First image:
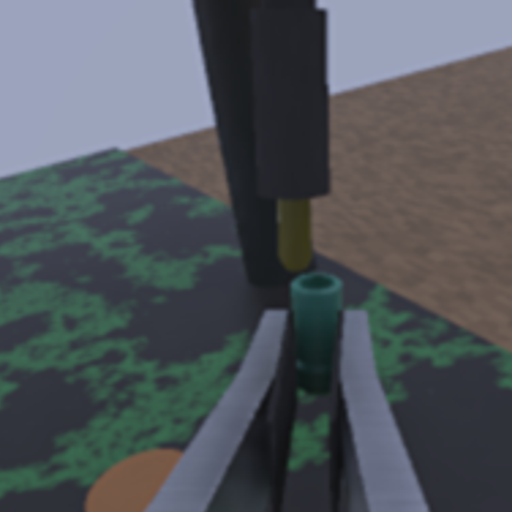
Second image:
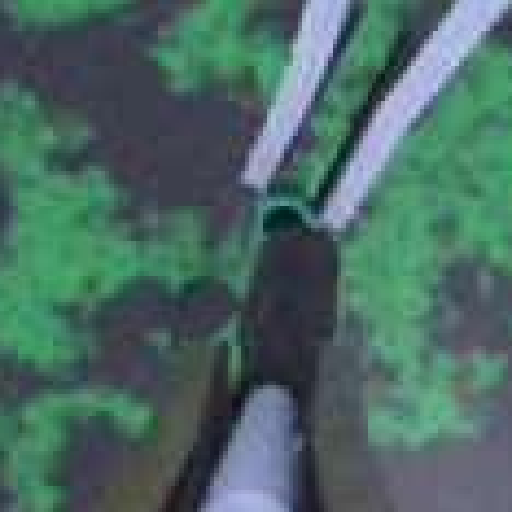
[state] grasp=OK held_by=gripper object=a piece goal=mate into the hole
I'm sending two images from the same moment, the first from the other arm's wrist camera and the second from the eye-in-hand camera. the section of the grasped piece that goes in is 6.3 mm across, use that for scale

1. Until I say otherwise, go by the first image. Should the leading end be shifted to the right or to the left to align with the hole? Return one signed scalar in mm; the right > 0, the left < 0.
3.8
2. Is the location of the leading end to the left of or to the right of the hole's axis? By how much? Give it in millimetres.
Left, 3.8 mm
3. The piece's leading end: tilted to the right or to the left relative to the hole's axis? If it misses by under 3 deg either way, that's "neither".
neither
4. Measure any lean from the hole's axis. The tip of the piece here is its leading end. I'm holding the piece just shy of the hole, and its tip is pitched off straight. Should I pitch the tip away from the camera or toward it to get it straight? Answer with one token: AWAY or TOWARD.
AWAY
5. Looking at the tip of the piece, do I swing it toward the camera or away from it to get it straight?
Away
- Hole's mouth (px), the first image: x=316, y=282
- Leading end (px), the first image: x=296, y=268
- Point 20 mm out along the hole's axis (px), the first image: x=313, y=185
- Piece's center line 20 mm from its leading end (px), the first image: x=293, y=165
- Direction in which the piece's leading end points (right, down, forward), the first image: [0.00, 0.96, 0.27]
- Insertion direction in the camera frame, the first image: [0.00, 0.92, 0.39]
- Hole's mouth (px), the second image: x=283, y=225
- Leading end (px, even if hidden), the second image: x=303, y=237
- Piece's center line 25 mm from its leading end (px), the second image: x=295, y=282
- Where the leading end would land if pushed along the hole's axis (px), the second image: x=303, y=234
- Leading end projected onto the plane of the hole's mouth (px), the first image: x=296, y=283
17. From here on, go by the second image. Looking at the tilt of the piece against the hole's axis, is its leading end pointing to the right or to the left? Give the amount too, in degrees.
Right, 3 deg
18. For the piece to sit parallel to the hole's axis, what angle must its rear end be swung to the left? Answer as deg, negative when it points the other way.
-3
